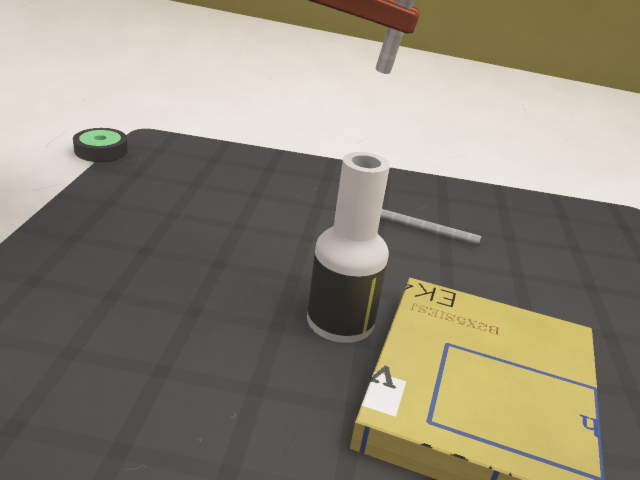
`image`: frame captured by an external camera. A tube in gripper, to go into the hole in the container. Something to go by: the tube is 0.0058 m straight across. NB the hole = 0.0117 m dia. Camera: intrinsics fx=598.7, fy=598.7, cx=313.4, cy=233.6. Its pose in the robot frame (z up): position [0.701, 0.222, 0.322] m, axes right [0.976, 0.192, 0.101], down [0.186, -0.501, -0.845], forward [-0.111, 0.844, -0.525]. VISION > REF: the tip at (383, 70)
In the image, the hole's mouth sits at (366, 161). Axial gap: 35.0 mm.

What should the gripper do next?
Tilt the tube's top 8 degrees to the left and 8 degrees further from the camera, pivoting on its tip. Move the tube 3.9 mm nearer to the camera. Then slide it straight in.

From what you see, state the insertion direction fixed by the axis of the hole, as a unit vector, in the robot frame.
[0.00, 0.00, -1.00]

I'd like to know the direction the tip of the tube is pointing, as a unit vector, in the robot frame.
[-0.14, 0.13, -0.98]

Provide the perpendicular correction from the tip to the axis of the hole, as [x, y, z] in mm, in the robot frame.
[-0.5, -3.9, 0.0]
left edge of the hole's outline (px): (351, 159)
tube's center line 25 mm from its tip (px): (404, 2)
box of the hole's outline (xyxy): [351, 155, 381, 168]
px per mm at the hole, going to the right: 2.6
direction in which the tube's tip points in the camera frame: [-0.21, 0.74, 0.64]
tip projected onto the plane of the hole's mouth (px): (368, 157)
